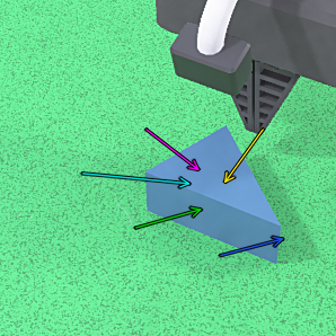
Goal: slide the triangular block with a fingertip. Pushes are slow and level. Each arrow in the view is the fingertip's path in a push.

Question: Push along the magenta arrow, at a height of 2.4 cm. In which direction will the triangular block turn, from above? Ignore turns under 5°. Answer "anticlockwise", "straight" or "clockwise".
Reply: straight
